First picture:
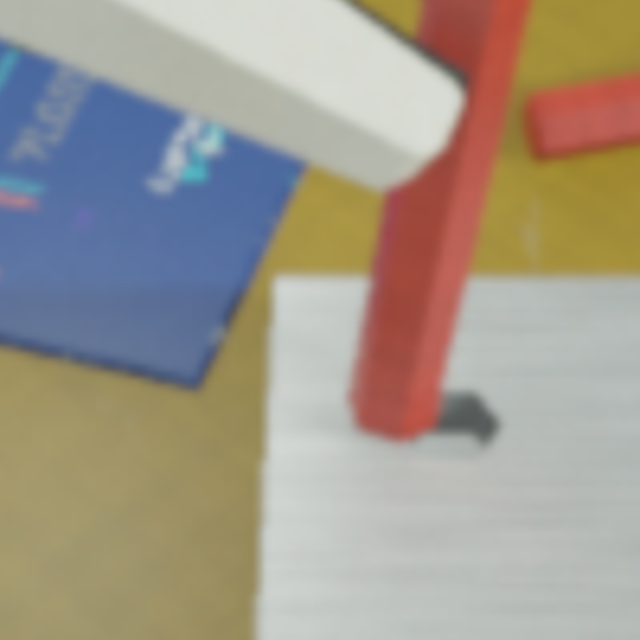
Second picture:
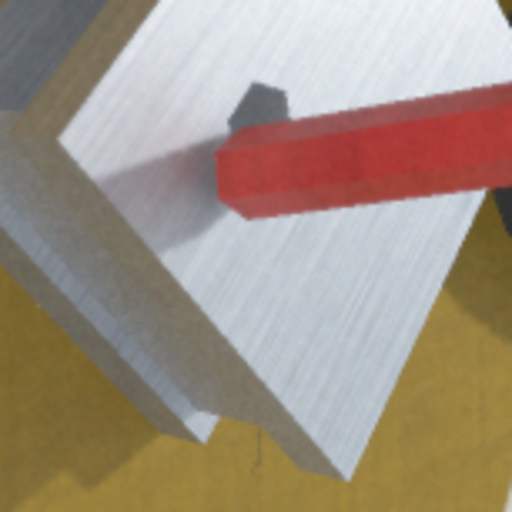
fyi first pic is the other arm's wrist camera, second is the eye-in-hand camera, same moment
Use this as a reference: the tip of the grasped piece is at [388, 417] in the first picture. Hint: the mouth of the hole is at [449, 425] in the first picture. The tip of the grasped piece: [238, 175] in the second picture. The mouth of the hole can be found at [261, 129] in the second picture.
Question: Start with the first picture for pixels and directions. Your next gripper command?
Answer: Tilt the grasped piece's tail end 9° to the left and 7° toward the viewer, pivoting on its tip. Turn it 19° anticlockwise, as seen from its tail end. Move the grasped piece 5.5 mm to the right. Then slide it straight in.
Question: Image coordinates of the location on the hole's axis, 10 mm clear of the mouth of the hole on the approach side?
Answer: [451, 349]
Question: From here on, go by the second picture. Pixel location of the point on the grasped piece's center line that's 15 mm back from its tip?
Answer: [367, 155]
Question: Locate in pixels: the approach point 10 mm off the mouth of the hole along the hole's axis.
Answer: [343, 136]
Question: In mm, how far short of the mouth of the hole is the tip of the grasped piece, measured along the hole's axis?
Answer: 0.8 mm
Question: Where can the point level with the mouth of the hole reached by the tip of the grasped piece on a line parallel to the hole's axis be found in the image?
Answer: [232, 174]
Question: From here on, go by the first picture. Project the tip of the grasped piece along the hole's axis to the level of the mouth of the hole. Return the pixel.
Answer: [388, 423]
